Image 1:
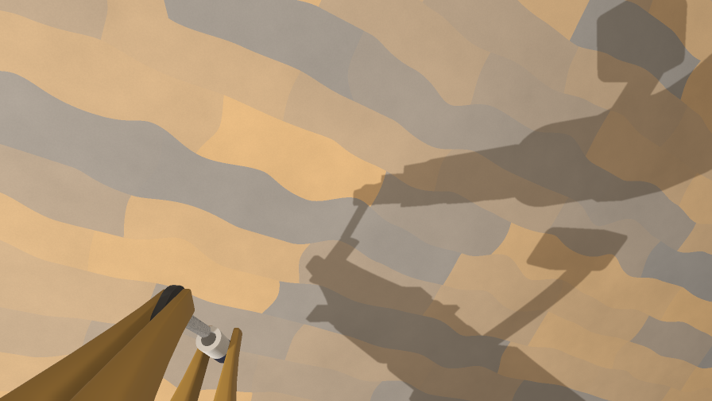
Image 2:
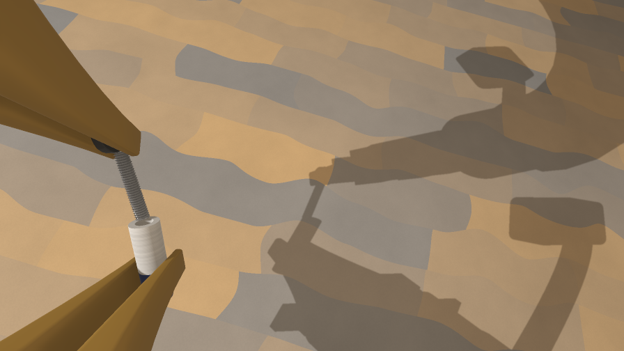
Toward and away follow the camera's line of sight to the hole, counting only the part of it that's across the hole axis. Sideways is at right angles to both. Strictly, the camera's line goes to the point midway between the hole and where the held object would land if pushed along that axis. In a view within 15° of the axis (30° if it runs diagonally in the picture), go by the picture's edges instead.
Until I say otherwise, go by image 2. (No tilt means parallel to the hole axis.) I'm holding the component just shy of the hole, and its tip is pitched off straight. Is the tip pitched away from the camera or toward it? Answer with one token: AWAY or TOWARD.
TOWARD
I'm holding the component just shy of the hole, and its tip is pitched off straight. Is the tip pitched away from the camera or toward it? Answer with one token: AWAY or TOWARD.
TOWARD
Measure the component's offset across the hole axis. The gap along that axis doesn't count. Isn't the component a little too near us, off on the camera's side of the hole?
No
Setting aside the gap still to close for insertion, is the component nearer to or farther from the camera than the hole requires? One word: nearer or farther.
farther
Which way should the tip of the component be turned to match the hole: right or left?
Left
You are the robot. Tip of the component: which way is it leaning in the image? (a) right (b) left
a
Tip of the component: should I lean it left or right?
Left.
